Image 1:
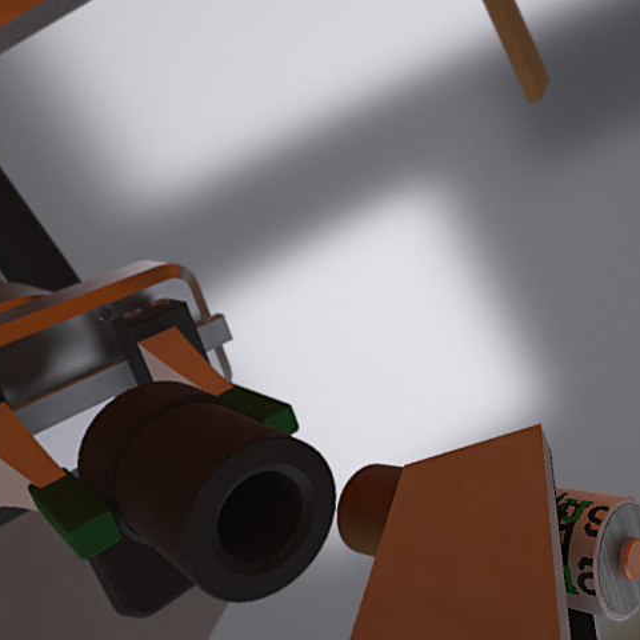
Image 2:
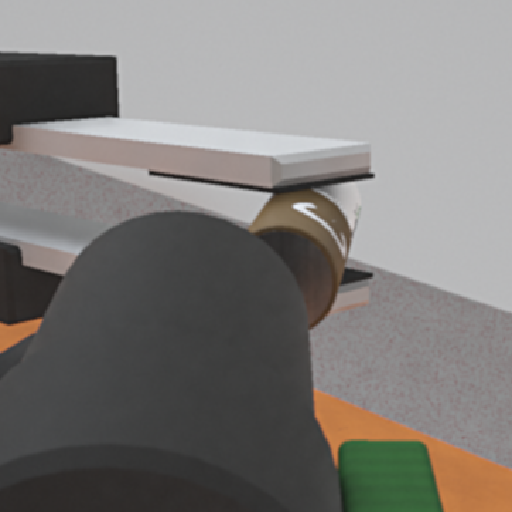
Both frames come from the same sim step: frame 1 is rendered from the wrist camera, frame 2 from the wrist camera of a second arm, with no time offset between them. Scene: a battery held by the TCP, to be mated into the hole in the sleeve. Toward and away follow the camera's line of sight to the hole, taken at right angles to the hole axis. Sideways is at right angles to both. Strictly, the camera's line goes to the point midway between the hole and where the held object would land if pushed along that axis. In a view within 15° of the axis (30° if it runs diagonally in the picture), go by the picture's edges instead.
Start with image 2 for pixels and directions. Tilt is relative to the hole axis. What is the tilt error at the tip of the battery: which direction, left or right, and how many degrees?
Left, 8°

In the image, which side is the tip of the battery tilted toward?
Left

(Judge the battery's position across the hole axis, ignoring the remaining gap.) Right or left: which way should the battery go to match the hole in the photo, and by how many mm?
Left, 11 mm

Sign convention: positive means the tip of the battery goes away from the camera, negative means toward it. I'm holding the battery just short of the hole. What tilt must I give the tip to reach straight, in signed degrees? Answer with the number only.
4

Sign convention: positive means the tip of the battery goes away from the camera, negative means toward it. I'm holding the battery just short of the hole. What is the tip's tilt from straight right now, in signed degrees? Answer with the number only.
-4
